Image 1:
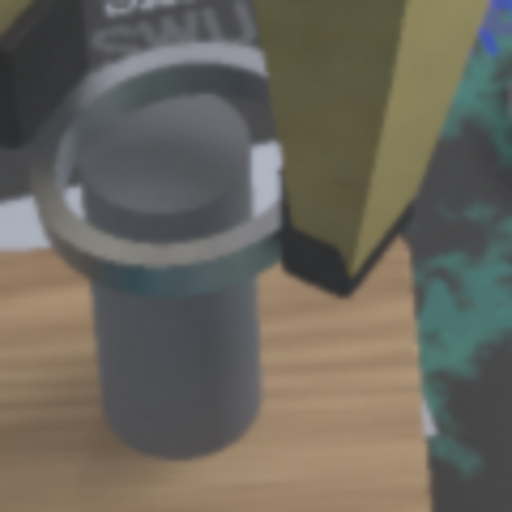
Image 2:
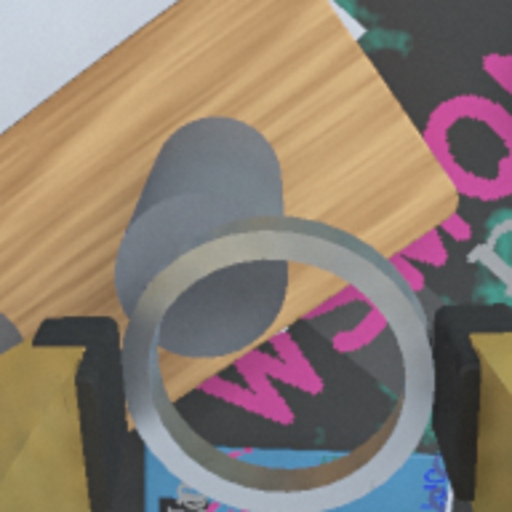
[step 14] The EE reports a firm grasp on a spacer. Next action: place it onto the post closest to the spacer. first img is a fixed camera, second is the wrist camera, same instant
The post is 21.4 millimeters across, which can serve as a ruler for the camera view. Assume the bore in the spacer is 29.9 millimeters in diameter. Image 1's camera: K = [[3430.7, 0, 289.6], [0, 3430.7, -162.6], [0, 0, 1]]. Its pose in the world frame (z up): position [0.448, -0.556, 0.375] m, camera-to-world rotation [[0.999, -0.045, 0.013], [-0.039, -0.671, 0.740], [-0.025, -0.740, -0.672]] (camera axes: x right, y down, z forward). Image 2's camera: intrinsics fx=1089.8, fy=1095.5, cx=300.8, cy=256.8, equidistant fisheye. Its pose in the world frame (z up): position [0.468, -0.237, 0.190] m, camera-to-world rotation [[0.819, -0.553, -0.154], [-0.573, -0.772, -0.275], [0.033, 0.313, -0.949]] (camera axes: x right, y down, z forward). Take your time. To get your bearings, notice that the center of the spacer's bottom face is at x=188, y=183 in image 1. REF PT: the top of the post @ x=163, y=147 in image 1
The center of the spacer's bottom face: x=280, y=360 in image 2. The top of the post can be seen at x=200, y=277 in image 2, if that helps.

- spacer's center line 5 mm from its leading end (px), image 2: x=276, y=379
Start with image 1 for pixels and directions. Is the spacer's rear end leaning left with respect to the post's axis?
yes
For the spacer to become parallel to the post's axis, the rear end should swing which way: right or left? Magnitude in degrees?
6.6° right
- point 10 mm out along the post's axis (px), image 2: x=196, y=306
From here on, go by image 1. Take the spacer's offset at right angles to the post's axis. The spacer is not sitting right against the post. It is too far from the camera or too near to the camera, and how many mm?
Too near to the camera, by 12.3 mm.
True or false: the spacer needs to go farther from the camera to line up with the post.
True
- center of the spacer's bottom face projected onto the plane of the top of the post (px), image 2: x=279, y=338
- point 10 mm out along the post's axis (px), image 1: x=159, y=91
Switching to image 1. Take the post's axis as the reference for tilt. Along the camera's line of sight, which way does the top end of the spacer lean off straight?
Away from the camera
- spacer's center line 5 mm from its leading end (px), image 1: x=182, y=154
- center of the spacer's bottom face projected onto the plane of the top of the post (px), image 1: x=191, y=221
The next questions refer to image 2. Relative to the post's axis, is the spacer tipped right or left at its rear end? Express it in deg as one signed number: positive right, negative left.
-6.6
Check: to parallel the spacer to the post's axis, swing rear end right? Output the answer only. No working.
yes
